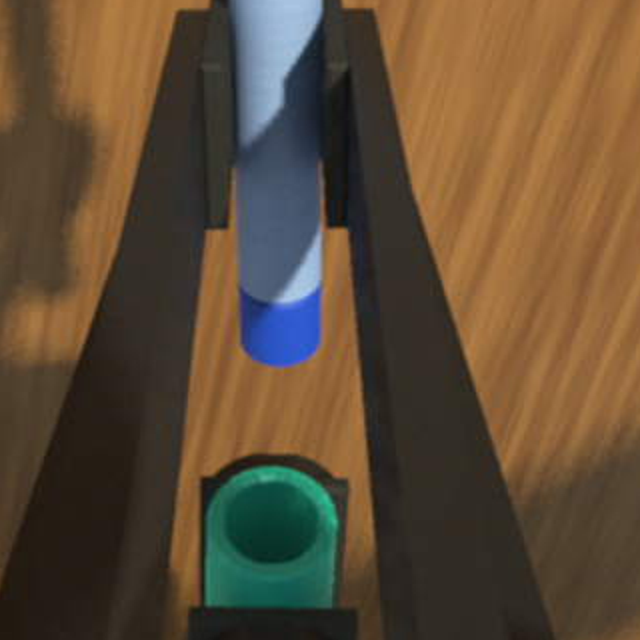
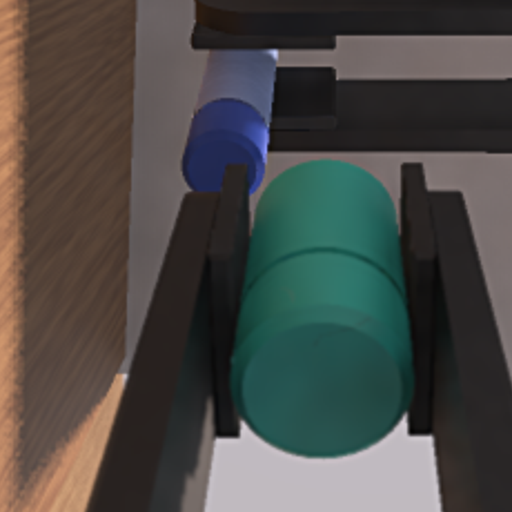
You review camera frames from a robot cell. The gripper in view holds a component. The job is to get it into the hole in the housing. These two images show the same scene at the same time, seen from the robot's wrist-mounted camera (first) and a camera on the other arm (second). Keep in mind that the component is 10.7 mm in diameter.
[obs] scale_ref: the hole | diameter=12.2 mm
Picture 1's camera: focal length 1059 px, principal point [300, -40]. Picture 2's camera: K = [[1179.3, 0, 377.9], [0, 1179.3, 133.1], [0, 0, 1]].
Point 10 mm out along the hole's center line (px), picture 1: [274, 460]

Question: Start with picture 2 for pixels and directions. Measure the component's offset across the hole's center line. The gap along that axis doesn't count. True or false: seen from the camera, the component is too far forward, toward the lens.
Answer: False
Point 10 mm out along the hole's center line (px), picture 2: [326, 187]

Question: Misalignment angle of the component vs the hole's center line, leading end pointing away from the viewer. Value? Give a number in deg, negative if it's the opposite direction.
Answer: +2
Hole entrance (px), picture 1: [272, 518]
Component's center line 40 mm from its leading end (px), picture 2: [242, 57]
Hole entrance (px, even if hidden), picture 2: [325, 223]
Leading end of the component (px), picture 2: [222, 170]
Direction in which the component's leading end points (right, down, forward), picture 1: [0.00, 0.92, 0.38]
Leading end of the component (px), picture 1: [280, 343]
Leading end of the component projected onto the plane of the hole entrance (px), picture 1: [276, 434]
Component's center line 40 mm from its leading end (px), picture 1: [276, 77]
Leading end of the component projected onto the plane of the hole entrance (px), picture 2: [209, 228]

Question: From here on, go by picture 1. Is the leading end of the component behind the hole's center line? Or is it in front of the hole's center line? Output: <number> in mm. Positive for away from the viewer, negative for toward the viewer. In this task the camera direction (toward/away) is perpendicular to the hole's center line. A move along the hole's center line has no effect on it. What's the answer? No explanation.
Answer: +13

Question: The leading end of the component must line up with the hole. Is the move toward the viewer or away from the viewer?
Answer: Toward
